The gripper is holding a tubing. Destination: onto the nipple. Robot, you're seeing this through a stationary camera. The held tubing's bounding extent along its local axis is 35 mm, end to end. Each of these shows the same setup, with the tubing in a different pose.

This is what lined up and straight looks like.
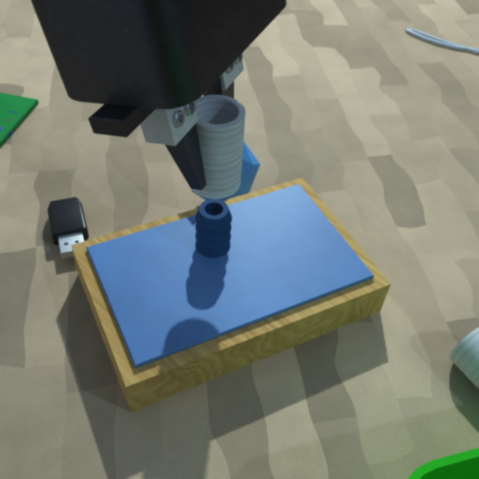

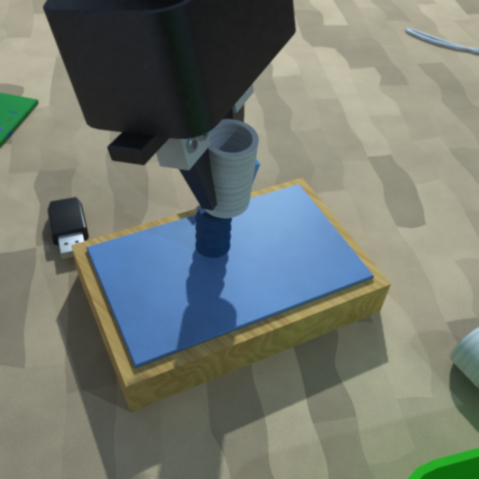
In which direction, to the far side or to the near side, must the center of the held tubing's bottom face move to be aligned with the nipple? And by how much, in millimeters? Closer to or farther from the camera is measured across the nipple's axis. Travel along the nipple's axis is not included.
0 mm

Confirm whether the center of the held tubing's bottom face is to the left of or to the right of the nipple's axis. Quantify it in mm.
Right, 4 mm

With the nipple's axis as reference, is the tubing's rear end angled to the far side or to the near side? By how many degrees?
Near side, 4°

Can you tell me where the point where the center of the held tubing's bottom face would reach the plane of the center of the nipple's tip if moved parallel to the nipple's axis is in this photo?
(224, 209)

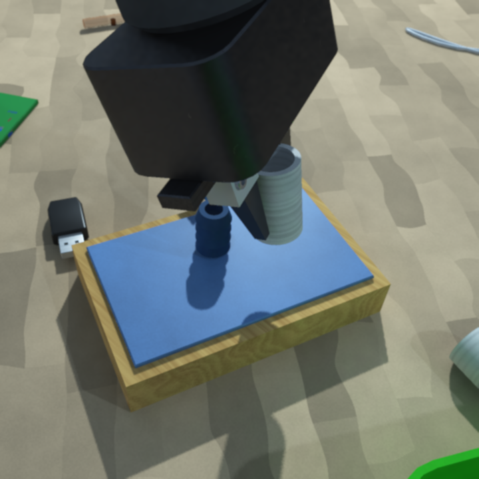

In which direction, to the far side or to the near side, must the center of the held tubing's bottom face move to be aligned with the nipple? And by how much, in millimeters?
Far side, 12 mm

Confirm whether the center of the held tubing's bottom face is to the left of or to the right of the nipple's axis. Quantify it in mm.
Right, 28 mm

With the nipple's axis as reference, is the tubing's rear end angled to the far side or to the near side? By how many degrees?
Far side, 4°

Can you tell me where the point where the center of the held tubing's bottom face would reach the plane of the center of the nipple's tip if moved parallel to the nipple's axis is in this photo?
(276, 233)

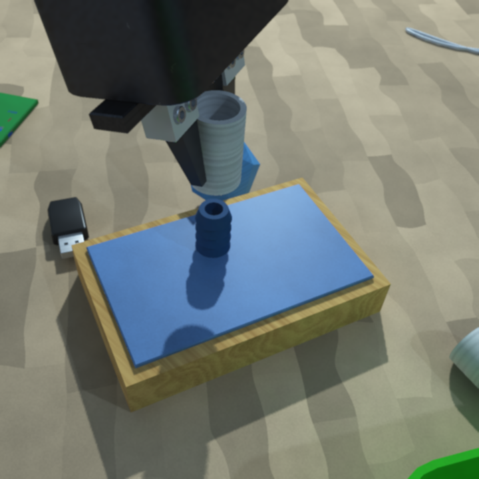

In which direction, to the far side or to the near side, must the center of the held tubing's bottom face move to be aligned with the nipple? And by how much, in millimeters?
0 mm

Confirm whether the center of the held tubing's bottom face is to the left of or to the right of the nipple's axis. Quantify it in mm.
0 mm

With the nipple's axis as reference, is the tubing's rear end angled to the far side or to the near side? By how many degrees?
Near side, 1°

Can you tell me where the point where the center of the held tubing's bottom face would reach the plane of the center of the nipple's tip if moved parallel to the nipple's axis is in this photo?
(213, 209)

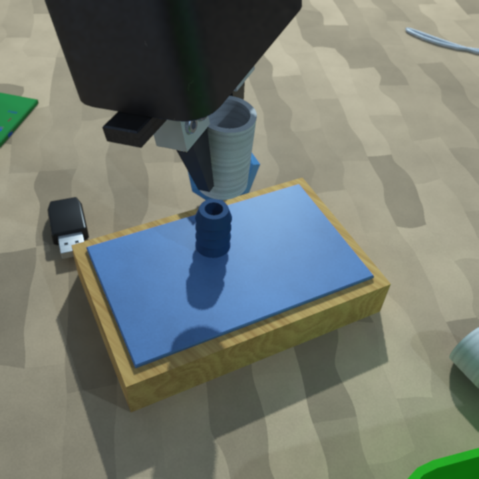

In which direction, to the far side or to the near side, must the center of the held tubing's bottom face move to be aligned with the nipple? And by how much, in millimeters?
Far side, 1 mm

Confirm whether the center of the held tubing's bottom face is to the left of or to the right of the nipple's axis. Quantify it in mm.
Right, 3 mm

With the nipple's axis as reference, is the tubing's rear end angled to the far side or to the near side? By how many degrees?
Near side, 3°

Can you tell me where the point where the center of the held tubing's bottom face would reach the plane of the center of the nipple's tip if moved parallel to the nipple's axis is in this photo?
(220, 210)

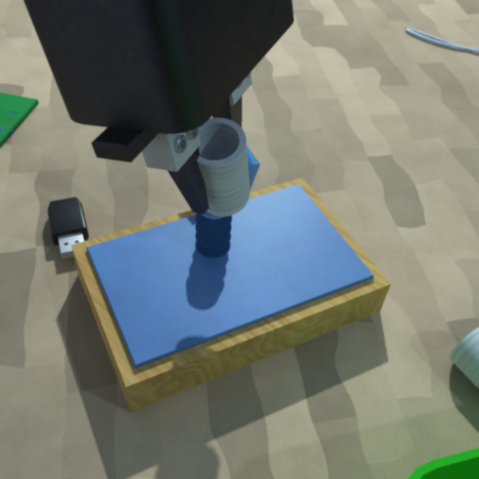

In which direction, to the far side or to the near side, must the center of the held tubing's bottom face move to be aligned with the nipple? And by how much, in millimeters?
Far side, 6 mm

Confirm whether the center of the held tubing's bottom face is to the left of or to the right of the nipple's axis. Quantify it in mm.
Right, 4 mm

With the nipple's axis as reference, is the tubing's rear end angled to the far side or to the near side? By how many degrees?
Near side, 15°

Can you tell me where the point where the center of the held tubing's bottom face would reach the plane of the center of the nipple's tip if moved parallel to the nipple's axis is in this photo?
(222, 219)

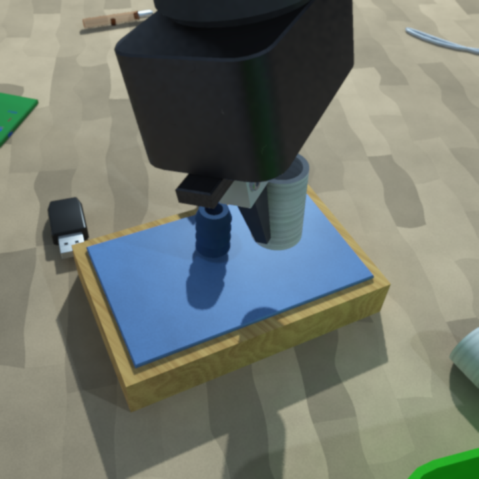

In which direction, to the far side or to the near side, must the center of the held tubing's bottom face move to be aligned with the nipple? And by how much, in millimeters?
Far side, 12 mm

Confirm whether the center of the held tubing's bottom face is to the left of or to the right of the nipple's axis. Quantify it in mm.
Right, 28 mm

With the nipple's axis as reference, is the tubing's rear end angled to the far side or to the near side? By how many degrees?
Far side, 2°

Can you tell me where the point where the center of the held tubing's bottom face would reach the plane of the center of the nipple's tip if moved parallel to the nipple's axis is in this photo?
(276, 234)

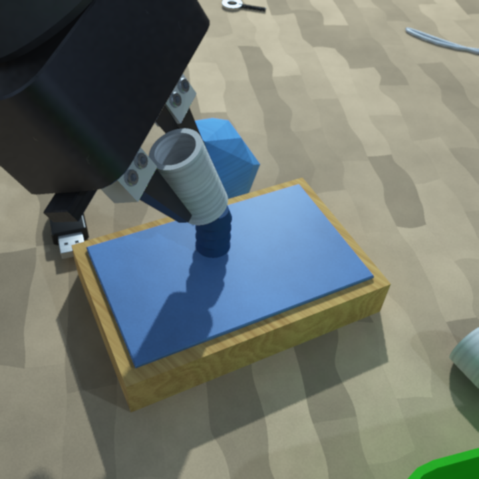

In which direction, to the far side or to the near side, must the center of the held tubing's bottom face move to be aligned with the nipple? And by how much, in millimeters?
Far side, 2 mm

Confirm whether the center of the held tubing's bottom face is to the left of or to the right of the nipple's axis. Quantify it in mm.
Left, 4 mm

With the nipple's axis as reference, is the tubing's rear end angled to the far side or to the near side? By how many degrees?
Near side, 6°

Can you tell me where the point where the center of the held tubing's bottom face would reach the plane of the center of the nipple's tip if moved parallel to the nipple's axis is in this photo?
(204, 211)
